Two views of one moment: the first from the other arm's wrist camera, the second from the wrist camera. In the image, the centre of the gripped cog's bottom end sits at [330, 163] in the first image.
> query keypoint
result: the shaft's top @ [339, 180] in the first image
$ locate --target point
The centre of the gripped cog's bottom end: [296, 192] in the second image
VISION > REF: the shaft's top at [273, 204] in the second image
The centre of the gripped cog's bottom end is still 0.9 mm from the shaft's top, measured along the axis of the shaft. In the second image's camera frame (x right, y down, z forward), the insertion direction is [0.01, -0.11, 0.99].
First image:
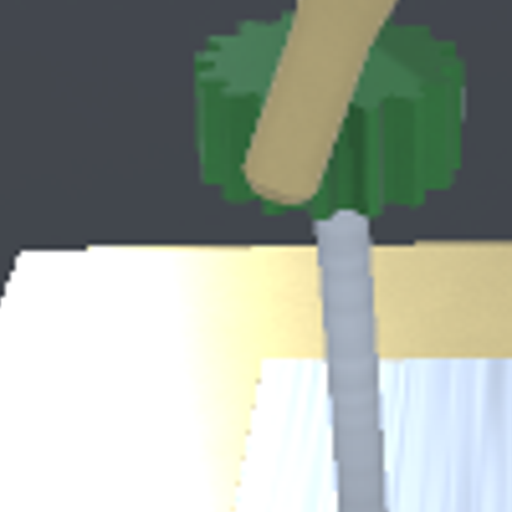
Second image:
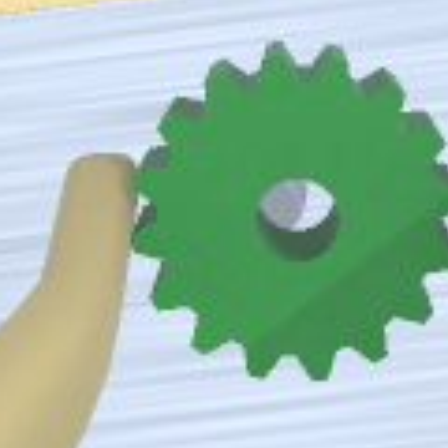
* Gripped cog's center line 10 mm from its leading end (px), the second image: [297, 217]
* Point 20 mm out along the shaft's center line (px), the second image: [258, 250]
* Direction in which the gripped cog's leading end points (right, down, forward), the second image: [-0.03, -0.15, 0.99]
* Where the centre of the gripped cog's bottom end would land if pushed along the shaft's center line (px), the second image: [296, 190]
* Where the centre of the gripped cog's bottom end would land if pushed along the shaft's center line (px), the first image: [331, 171]
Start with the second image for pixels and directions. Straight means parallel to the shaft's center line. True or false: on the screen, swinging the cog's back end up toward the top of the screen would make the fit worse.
False
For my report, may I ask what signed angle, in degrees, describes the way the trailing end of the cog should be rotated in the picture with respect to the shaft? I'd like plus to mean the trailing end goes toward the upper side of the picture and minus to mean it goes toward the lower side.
+2°
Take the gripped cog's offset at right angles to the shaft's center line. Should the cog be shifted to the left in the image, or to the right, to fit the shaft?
It should be shifted to the left.
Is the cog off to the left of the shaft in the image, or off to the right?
It's off to the right.
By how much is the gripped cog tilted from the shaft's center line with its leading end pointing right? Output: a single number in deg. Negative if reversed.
-3
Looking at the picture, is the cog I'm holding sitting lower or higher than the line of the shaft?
higher
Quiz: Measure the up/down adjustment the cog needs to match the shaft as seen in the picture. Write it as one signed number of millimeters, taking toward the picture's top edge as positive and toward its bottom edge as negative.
-1 mm
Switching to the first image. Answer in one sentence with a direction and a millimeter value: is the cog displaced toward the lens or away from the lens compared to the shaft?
It is displaced 2 mm away from the lens.
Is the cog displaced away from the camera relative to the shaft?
Yes
